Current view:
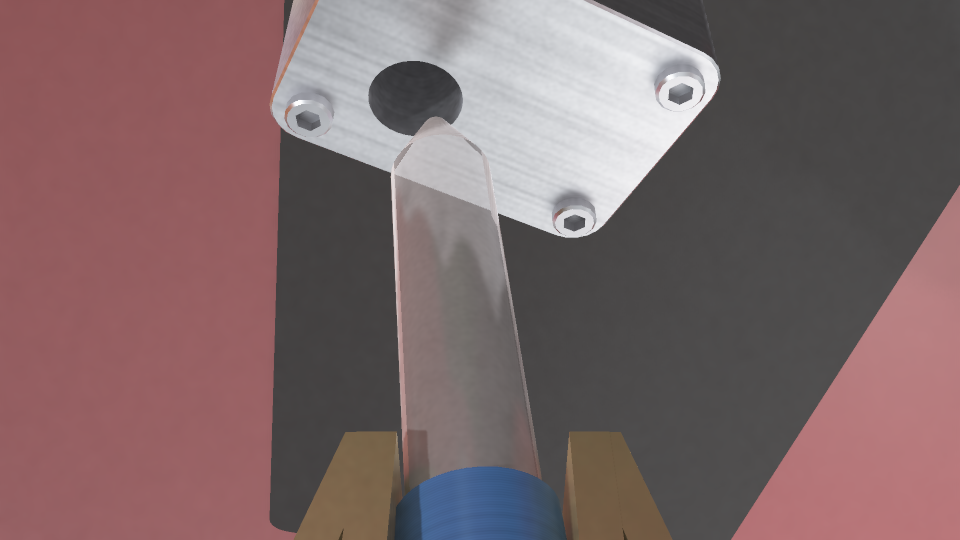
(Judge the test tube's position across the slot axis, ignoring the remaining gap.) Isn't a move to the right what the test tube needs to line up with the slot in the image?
No
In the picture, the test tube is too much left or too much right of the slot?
Too much right
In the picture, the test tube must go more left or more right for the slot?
More left
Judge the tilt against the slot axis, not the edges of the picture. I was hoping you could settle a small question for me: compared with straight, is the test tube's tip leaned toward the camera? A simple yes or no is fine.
No
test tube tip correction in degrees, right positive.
5
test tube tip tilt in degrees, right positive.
-5
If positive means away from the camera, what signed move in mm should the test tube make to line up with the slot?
+2.2 mm
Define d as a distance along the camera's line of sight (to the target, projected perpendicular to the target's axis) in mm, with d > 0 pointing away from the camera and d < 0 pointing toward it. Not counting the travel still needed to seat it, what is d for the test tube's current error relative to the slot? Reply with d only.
-2.2
